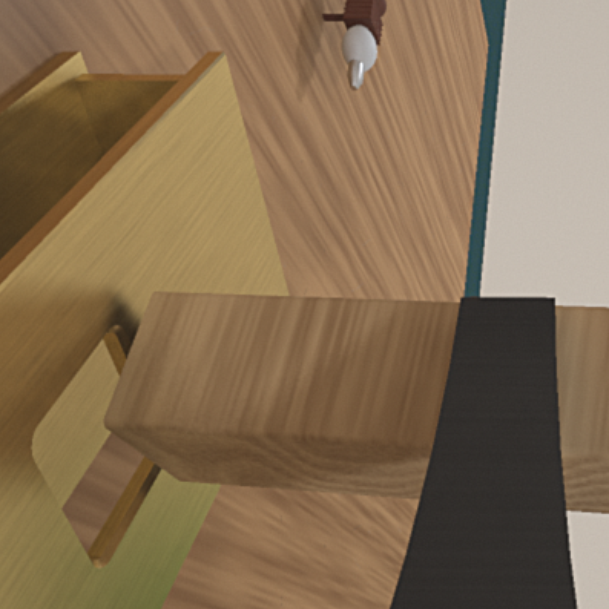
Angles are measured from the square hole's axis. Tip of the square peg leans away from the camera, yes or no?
Yes
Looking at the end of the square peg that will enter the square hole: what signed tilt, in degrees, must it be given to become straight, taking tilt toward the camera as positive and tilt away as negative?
6°
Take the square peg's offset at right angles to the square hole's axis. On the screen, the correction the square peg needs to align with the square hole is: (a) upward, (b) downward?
(b) downward
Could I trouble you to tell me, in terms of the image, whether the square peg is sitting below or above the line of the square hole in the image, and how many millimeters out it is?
Above, 8.8 mm
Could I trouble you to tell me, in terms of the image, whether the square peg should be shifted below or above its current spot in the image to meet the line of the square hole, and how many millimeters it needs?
Below, 8.8 mm
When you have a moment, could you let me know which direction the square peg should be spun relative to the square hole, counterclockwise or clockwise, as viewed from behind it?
Clockwise
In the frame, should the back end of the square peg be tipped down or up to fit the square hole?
up
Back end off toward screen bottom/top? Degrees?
Toward screen bottom, 2°
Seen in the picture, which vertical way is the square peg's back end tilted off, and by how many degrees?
Down, 2°
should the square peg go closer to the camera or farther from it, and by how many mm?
closer to the camera, 10.0 mm
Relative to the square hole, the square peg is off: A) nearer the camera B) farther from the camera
B
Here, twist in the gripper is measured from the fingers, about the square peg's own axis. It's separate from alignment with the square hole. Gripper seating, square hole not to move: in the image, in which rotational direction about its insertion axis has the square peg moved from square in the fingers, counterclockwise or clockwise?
Counterclockwise
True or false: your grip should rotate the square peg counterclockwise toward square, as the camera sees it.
False
